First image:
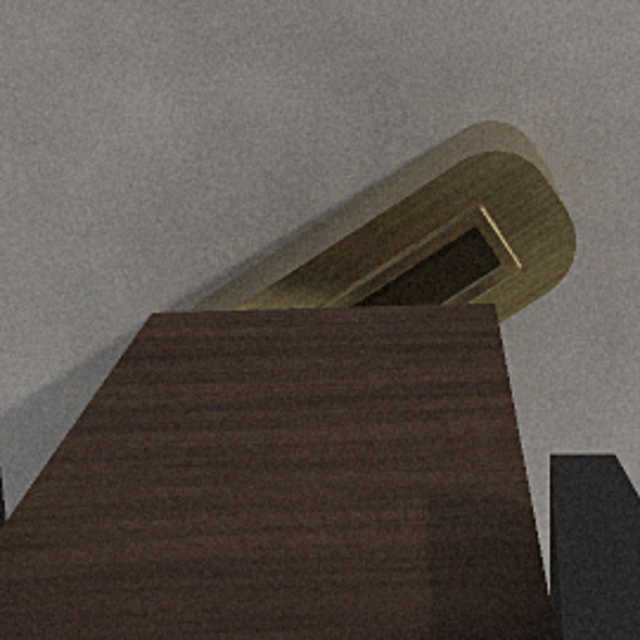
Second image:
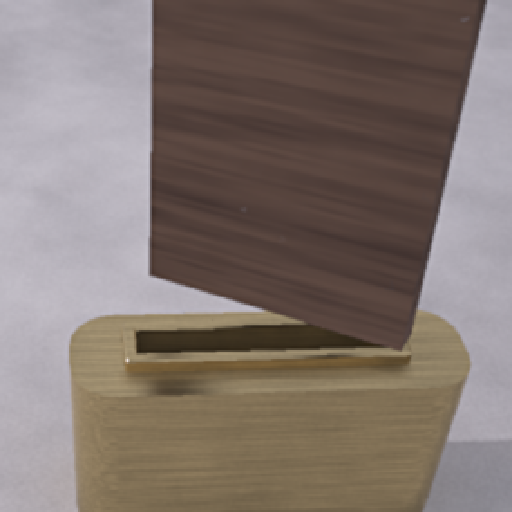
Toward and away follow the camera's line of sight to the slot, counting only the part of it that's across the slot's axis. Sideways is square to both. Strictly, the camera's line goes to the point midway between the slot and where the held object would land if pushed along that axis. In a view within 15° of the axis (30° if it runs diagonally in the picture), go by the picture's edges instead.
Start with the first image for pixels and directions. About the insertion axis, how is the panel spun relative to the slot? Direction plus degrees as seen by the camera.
CW 32.6°
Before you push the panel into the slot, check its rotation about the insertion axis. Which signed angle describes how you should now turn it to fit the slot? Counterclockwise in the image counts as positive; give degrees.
+32.6°
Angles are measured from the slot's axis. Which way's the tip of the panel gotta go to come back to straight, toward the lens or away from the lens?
Away
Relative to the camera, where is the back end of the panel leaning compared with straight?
Away from the camera
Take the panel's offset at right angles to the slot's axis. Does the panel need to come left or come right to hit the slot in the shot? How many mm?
Right, 4.0 mm
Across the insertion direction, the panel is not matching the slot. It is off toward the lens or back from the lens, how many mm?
Toward the lens, 3.4 mm.
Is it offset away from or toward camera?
Toward
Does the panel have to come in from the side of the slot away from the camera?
No
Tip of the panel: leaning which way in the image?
Left
